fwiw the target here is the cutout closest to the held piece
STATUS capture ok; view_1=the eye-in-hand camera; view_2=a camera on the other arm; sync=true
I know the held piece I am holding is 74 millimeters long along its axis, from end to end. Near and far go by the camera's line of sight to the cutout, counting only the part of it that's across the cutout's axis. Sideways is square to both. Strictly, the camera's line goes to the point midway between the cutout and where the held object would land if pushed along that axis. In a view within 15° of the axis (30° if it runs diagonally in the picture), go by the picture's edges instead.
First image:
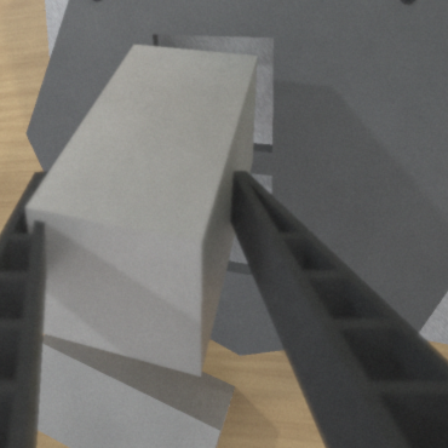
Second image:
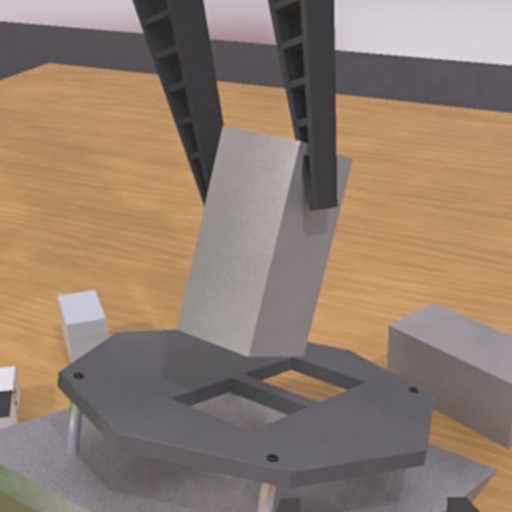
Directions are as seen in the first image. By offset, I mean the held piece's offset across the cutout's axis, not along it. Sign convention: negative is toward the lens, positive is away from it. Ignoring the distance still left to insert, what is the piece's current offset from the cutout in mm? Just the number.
-5

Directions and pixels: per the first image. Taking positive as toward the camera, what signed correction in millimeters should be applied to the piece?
-5 mm

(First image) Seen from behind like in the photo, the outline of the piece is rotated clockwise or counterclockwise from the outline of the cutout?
clockwise

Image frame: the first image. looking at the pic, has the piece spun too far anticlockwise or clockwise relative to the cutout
clockwise

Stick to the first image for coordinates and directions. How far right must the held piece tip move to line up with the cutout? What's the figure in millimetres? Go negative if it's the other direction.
3

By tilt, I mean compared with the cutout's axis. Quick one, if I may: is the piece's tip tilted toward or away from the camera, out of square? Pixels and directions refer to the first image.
Toward
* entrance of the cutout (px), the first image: (211, 92)
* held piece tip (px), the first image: (193, 103)
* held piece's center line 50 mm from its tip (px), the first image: (147, 213)
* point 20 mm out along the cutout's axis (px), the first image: (198, 114)
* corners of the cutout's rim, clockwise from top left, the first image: (152, 34), (273, 37), (272, 152), (156, 141)
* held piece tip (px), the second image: (240, 343)
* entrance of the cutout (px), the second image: (240, 402)
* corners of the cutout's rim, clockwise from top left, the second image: (170, 398), (231, 377), (308, 406), (250, 431)
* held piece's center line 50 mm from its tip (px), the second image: (272, 209)
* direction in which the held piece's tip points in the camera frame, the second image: [-0.23, 0.96, 0.14]
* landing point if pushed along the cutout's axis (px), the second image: (232, 406)
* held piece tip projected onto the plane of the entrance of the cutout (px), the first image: (210, 76)
